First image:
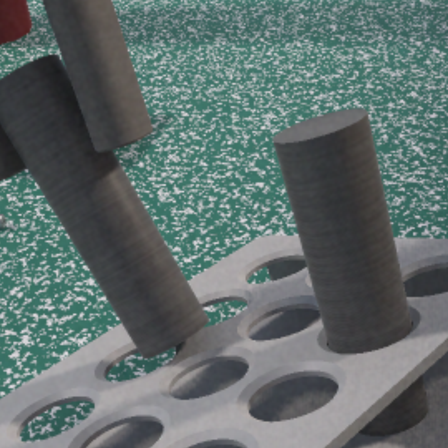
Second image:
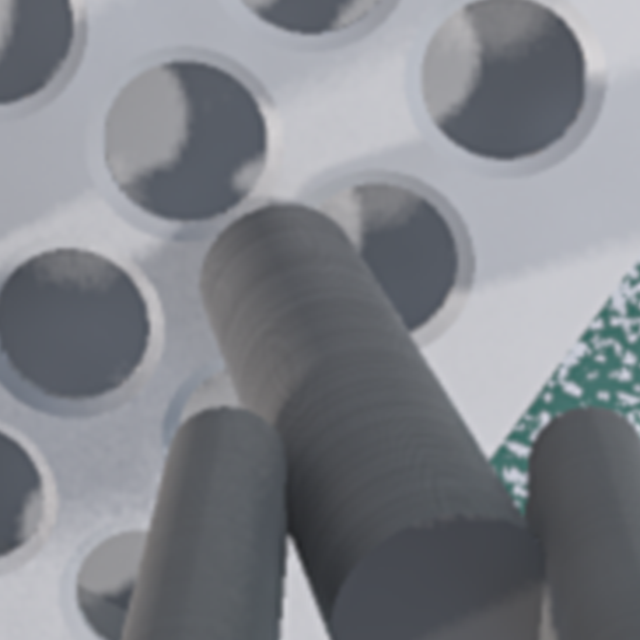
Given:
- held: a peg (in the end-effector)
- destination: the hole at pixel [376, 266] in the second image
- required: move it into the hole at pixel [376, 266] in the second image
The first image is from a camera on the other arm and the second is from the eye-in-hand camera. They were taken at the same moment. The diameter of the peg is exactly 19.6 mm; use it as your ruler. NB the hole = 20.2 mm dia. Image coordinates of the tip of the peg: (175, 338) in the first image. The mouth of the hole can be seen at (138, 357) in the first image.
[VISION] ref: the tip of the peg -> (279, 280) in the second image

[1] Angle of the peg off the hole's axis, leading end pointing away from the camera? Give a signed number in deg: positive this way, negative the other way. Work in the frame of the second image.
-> -7
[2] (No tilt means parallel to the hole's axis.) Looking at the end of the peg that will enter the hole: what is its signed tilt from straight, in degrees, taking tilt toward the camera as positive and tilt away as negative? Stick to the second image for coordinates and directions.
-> 7°
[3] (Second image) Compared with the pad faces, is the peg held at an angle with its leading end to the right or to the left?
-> Left
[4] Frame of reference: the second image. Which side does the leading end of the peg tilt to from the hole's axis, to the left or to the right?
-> Left
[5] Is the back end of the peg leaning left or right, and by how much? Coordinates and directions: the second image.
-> Right, 15°
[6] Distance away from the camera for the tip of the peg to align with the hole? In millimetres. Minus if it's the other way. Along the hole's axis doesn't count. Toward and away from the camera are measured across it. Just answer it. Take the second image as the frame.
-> -1.8
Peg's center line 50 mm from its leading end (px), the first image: (69, 157)
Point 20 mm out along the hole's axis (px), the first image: (109, 288)
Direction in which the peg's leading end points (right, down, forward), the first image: [0.48, 0.83, 0.30]
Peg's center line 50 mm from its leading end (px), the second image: (385, 492)
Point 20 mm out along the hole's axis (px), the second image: (377, 315)
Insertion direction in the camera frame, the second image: [0.00, -0.39, 0.92]
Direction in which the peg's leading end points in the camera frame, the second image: [-0.24, -0.49, 0.84]
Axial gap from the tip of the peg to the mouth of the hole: 2.9 mm
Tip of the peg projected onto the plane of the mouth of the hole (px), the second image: (281, 273)
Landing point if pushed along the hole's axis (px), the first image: (179, 348)
